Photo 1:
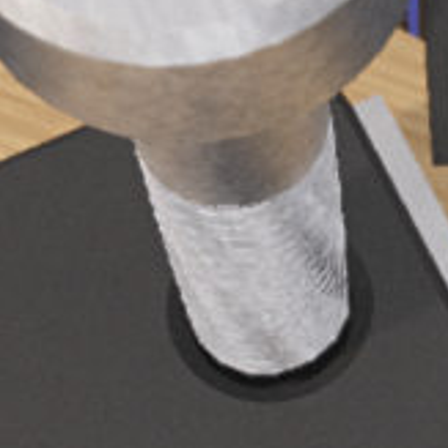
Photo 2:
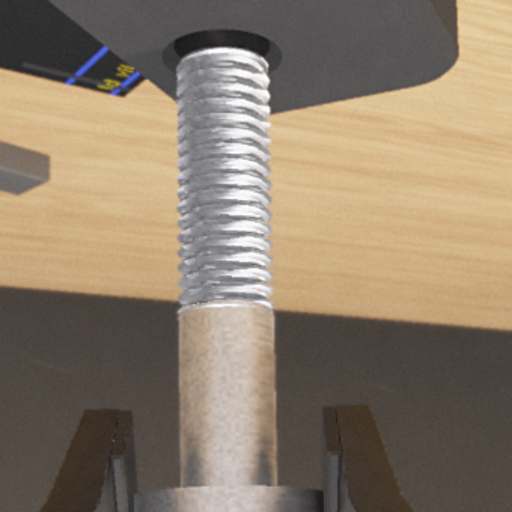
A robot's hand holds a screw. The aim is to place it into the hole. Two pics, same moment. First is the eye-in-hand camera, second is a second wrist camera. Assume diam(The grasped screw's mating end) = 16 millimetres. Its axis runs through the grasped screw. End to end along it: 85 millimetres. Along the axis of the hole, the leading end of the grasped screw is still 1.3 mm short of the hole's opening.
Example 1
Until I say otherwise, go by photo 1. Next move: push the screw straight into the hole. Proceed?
Yes. It's lined up and straight, so push it straight in.
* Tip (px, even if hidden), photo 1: [269, 299]
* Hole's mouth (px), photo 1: [270, 304]
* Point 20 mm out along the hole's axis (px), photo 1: [254, 230]
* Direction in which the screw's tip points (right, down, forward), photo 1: [-0.05, 0.36, 0.93]
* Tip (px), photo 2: [222, 65]
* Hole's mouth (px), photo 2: [222, 58]
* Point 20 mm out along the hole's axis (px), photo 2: [224, 172]
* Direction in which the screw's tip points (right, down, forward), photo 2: [-0.02, -0.99, 0.12]
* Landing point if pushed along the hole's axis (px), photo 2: [222, 58]
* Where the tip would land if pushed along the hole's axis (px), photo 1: [270, 304]
